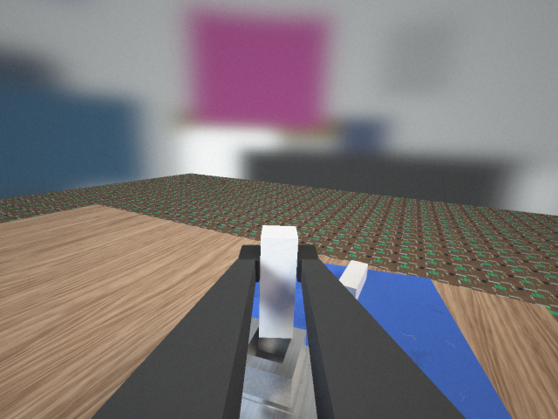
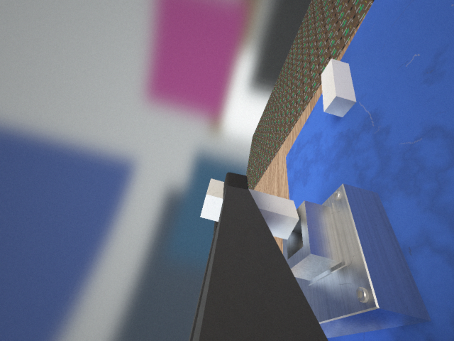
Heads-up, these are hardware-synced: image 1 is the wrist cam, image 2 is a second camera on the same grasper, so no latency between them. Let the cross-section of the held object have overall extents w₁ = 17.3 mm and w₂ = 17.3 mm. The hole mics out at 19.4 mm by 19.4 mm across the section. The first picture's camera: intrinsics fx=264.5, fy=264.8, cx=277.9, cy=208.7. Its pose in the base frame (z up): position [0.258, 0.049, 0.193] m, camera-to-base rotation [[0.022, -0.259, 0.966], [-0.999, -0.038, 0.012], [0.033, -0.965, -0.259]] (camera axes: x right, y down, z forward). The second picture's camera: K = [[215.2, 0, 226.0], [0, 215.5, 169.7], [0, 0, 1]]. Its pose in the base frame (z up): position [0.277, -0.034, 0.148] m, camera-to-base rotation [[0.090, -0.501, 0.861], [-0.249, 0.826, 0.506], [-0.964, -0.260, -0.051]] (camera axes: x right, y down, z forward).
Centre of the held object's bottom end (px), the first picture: (275, 326)
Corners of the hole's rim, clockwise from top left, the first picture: (258, 326), (292, 335), (282, 363), (243, 353)
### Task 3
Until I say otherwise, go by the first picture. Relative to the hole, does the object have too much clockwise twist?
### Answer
No.
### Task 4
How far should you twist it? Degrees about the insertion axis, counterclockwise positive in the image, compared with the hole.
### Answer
-17
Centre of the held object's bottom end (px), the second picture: (290, 219)
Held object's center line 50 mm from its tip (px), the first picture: (279, 240)
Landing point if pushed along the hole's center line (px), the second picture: (292, 220)
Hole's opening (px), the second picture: (294, 237)
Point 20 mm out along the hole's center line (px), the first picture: (270, 309)
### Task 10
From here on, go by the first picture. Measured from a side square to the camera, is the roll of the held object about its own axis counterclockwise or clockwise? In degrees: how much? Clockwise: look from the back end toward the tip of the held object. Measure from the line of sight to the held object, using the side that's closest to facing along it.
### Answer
Counterclockwise, 1°
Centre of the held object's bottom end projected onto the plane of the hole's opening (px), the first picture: (275, 328)
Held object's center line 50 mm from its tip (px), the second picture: (213, 199)
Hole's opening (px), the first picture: (269, 343)
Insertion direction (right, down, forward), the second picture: [0.96, 0.26, 0.05]
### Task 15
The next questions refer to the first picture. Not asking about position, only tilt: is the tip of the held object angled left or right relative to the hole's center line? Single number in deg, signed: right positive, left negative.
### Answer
0
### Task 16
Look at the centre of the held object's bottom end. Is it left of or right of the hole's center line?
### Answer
Right
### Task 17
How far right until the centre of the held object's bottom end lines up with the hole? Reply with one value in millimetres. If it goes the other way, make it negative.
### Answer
-3.2
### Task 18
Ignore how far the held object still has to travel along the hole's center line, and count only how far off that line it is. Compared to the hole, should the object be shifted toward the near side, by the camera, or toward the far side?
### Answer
Toward the near side, 11.2 mm.
